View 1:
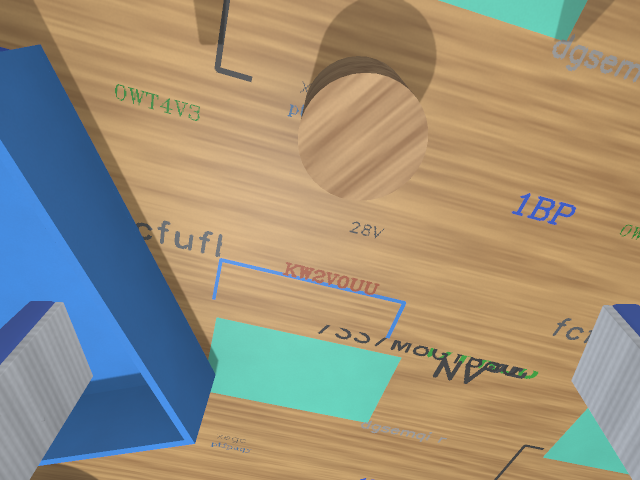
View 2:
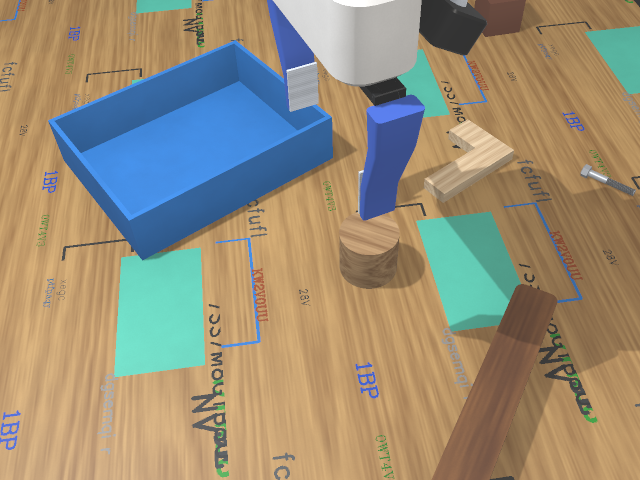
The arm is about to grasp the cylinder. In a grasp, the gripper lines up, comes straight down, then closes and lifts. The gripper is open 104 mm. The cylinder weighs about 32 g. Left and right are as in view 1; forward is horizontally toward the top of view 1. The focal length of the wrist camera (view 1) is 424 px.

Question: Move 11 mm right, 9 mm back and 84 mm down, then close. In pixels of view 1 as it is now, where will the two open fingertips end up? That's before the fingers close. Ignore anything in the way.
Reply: (224, 205) and (493, 205)

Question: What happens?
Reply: It slips out as the fingers close.
